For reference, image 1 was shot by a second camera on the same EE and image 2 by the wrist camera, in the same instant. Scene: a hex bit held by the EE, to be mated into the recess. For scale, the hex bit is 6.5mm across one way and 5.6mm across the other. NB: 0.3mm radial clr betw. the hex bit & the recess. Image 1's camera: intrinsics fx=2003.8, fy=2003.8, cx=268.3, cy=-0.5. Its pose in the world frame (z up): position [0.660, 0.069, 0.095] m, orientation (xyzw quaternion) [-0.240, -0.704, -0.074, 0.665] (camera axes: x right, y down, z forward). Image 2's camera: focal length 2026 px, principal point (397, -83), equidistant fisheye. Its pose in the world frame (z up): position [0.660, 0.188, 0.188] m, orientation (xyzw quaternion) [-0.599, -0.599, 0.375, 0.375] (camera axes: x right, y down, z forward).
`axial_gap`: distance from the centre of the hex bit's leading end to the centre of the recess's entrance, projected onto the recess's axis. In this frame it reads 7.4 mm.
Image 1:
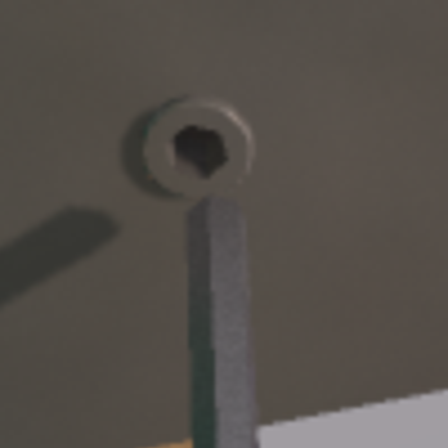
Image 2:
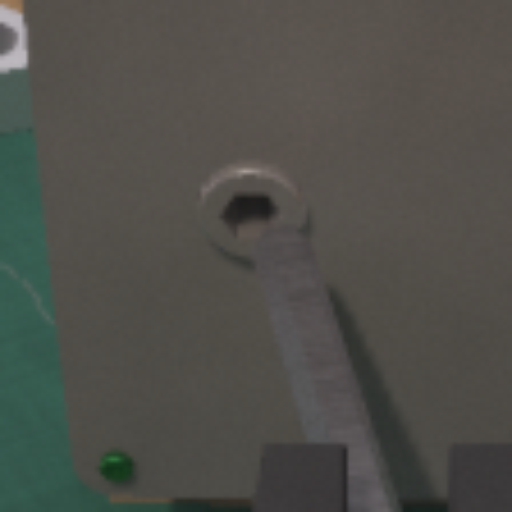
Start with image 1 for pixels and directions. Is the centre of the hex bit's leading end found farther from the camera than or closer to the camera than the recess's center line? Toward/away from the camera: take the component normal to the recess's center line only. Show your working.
Image 1: tip at (215, 214), recess at (196, 152)
Image 2: tip at (280, 245), recess at (251, 216)
Let g be the gap along the axis, d the offset away from image 1's camera, and s the offset to the right in image 1
s ≈ 2.4 mm
In image 1 it looks 6.3 mm out along the axis: 0.5 g + 0.86 d - 0.01 s = 6.3
In image 2 it looks 3.3 mm across the axis (right is positive): 0.98 d + 0.18 s = 3.3
Solving: g = 7.6 mm, d = 2.9 mm
Final answer: farther
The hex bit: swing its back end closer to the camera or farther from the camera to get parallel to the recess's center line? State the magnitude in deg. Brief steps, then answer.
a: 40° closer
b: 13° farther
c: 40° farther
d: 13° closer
If it were straight, the hex bit would be seen about 32° from end-on
It's seen about 45° from end-on
Its back end leans 45 - 32 = 13° farther from the camera, so its tip points closer to the camera
Final answer: d
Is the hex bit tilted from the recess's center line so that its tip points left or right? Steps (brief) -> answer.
Tip at (215, 214)
20 mm back along its center line: (221, 361)
If it were straight, that would be at (210, 326)
The difference has a component of 13.7 px right
At about 10.49 px/mm, that's 13.7 / 10.49 = 1.3 mm
Its back end leans asin(1.3 / 20) = 4° that way, so its tip points left
Final answer: left
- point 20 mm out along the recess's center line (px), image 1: (189, 256)
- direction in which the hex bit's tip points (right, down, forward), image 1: [-0.05, -0.62, 0.78]
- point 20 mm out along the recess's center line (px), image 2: (240, 326)
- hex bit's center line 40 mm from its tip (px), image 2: (358, 491)
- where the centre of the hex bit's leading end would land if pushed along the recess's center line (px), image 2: (283, 206)
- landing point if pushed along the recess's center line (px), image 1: (217, 177)
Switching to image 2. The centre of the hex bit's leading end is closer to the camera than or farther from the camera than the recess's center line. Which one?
closer
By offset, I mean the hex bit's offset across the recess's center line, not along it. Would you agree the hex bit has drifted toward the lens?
Yes
